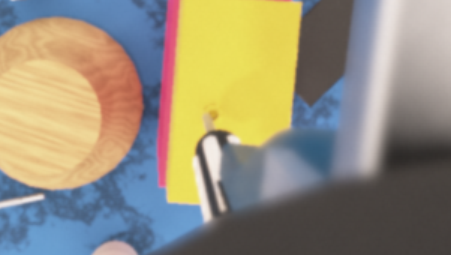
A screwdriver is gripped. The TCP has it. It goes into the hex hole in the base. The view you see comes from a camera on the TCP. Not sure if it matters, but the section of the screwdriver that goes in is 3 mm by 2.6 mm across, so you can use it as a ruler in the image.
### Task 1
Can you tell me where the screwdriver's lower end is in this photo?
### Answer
[206, 117]

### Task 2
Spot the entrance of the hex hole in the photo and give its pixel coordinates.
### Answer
[212, 115]

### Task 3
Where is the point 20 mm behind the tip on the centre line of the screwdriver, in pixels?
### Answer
[211, 132]

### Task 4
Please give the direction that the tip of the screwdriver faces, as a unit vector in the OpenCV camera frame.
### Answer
[-0.02, -0.16, 0.99]

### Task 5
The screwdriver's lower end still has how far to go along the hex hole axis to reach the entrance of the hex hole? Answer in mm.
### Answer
Hard to tell when looking along the axis: roughly 0 to 16 mm. A look from the side would settle it.

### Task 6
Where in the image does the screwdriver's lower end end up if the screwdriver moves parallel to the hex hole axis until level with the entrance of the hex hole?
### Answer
[205, 116]

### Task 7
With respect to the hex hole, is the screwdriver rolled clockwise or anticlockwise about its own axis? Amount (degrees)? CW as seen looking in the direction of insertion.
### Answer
Can't tell exactly from this view: probably between 34° clockwise and 3° anticlockwise. A closer look or another angle would help.

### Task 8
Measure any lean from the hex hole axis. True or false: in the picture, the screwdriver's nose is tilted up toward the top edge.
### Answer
True

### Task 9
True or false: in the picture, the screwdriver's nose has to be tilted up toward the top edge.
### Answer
False
